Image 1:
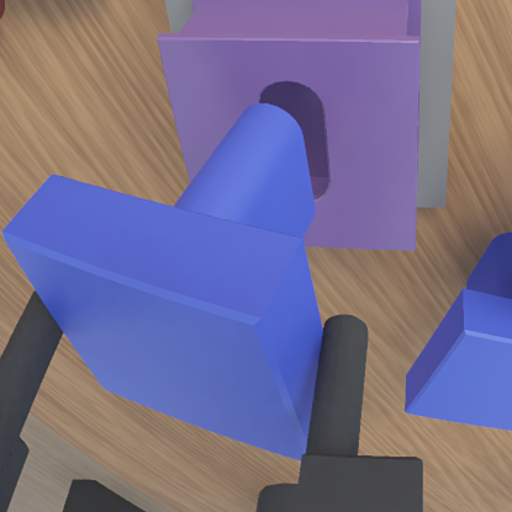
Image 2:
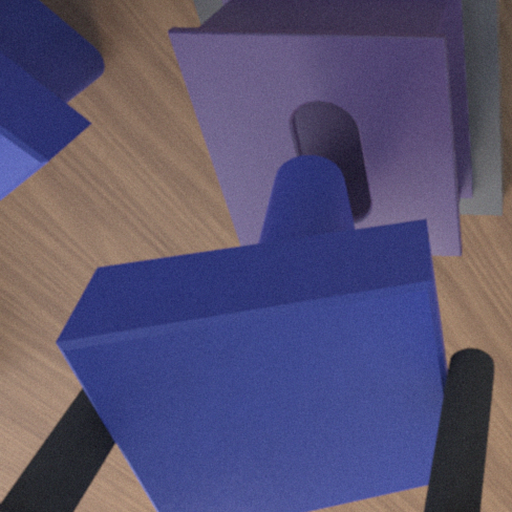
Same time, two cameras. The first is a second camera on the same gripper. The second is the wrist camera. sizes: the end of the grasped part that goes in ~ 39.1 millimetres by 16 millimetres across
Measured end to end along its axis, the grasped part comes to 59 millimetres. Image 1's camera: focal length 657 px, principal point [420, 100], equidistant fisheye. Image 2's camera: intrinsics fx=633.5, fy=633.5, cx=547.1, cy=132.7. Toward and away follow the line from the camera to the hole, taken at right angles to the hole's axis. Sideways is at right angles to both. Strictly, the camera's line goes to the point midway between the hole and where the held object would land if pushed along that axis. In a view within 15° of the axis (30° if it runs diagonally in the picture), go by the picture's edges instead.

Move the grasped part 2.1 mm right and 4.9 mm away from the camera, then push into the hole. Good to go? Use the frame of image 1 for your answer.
No. Tilt the grasped part's back end 12° right and 7° toward the camera, pivoting on its leading end. Then make that move, and guide it straight in.
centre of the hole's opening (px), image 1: [294, 147]
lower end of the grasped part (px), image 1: [279, 168]
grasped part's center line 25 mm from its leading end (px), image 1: [233, 242]
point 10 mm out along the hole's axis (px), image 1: [287, 171]
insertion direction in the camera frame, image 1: [0.02, -0.55, 0.83]
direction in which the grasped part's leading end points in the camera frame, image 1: [0.26, -0.58, 0.78]
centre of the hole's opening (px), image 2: [332, 166]
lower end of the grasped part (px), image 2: [319, 220]
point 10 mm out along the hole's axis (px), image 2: [320, 190]
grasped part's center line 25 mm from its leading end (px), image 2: [310, 290]
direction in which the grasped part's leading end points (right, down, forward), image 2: [-0.22, -0.50, 0.84]
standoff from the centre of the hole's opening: 15.5 mm
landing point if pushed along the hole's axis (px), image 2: [337, 182]
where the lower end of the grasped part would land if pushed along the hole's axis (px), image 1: [290, 130]

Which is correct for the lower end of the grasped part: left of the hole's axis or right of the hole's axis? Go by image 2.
right

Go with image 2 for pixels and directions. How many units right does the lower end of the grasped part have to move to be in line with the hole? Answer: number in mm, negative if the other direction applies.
-2.9
